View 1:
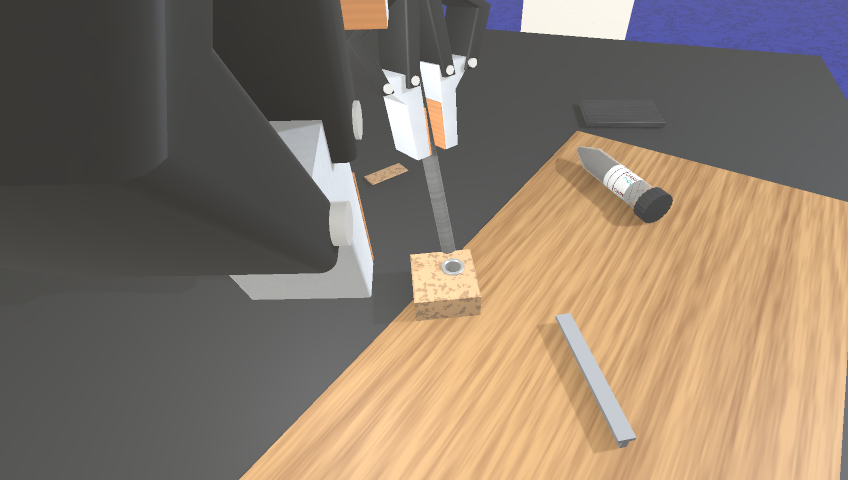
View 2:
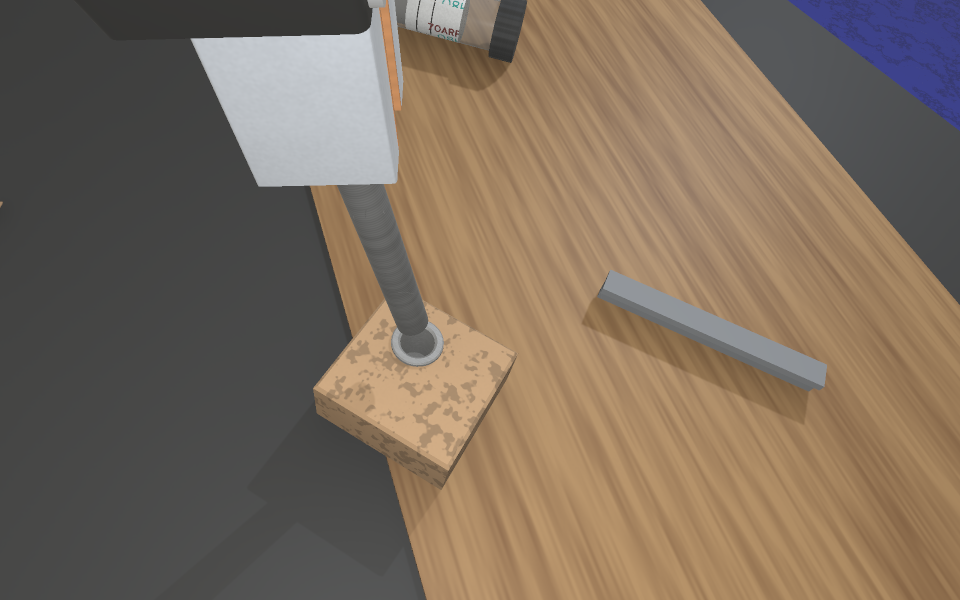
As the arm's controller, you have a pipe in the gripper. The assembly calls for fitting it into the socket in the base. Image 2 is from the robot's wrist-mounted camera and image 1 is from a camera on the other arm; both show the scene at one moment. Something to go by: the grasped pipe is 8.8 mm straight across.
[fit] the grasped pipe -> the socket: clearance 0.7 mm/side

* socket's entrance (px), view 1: [452, 265]
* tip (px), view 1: [448, 250]
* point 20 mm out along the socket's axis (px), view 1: [452, 243]
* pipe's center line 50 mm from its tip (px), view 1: [434, 178]
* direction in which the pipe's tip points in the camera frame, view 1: [0.20, 0.85, 0.49]
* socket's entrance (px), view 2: [417, 340]
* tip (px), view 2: [412, 321]
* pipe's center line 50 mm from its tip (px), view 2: [366, 200]
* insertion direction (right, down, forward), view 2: [-0.13, 0.54, 0.83]
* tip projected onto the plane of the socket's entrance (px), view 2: [409, 345]
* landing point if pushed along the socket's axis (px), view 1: [448, 264]
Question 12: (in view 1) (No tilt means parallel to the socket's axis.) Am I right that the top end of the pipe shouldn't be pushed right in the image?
No
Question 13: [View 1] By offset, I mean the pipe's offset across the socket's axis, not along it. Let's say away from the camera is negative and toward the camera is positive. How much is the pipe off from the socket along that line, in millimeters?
-1.0 mm
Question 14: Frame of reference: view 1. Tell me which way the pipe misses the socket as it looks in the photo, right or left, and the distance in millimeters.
Left, 2.7 millimeters
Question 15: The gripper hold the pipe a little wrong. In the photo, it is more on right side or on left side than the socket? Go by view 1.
Left side
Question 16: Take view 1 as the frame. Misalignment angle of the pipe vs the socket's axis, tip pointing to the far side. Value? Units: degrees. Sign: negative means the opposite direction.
-11
